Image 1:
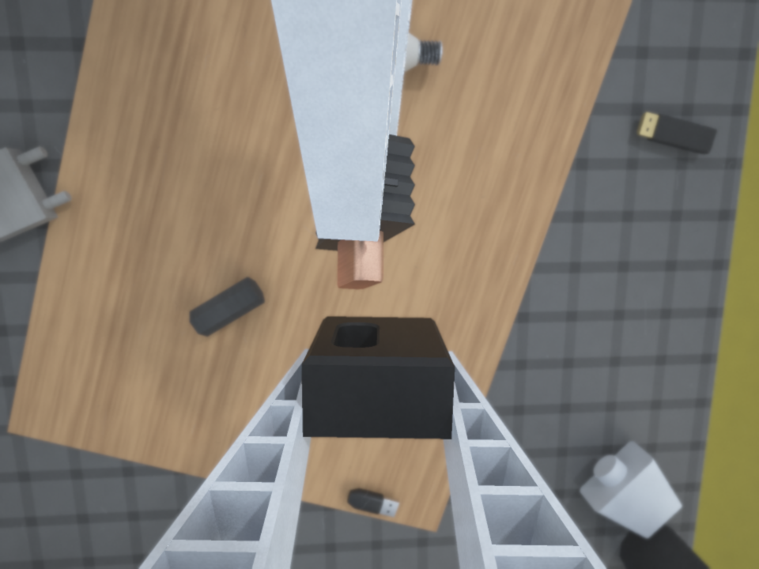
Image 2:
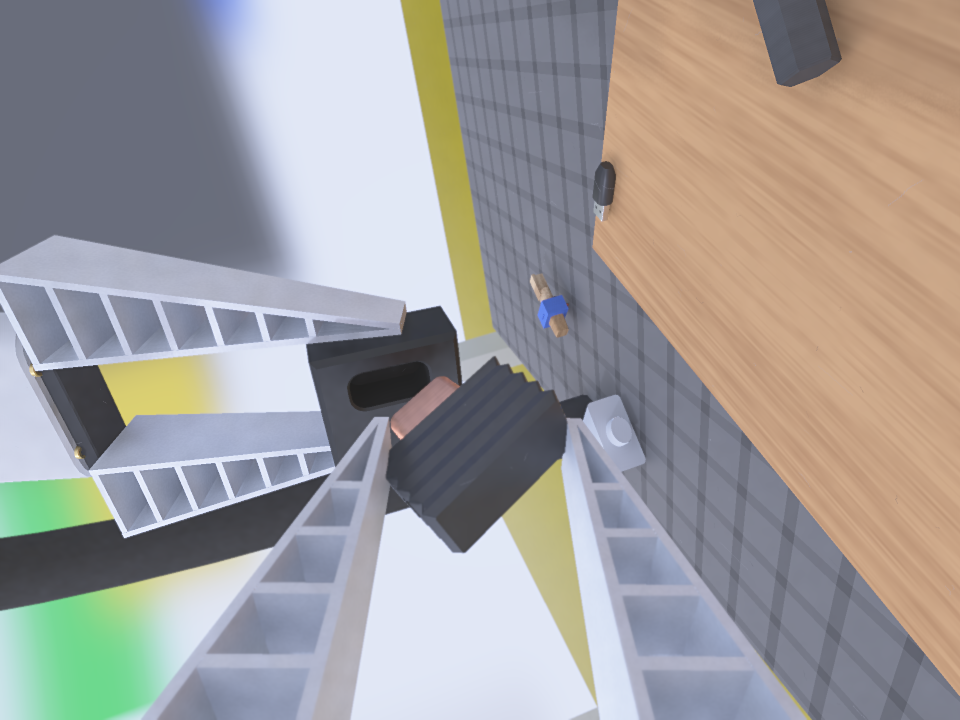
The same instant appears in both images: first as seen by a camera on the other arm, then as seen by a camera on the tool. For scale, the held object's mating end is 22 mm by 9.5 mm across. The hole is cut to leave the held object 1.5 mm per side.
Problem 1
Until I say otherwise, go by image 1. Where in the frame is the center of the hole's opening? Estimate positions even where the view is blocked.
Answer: [356, 333]
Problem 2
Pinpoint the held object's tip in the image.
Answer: [359, 285]
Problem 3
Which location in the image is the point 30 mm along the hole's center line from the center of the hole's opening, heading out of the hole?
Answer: [357, 236]
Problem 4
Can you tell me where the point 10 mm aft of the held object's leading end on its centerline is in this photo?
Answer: [359, 253]
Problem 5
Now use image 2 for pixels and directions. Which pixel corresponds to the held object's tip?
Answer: [421, 406]
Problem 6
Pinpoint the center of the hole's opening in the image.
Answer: [391, 386]
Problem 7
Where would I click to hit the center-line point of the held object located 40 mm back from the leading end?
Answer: [506, 473]
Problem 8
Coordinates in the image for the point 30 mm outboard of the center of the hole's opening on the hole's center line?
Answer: [411, 441]
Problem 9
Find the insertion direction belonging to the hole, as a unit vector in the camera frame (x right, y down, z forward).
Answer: [-0.30, -0.46, 0.83]
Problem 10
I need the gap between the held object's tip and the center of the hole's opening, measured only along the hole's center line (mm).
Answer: 14.1 mm
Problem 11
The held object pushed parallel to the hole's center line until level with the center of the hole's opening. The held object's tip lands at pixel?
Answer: [411, 382]
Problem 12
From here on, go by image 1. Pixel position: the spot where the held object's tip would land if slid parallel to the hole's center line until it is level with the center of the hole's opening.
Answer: [358, 328]
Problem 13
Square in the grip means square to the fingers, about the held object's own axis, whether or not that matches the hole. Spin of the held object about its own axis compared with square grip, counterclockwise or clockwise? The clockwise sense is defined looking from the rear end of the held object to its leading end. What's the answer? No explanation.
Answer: Counterclockwise
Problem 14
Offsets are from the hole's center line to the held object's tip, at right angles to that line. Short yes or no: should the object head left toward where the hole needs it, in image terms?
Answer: Yes
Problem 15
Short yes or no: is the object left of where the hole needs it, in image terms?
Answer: No
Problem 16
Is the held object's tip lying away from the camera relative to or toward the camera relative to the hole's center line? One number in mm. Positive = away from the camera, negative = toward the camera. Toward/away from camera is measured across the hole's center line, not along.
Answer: 6.4
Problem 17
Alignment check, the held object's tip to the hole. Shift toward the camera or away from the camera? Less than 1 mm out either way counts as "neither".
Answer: Toward
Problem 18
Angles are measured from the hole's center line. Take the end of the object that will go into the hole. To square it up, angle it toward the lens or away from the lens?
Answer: Away from the lens
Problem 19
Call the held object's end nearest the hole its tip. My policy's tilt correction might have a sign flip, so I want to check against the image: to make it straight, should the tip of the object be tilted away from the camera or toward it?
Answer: The tip should be tilted away from the camera.
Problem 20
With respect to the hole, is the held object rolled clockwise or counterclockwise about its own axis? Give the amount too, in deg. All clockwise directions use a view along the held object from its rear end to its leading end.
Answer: Counterclockwise, 21.4 degrees
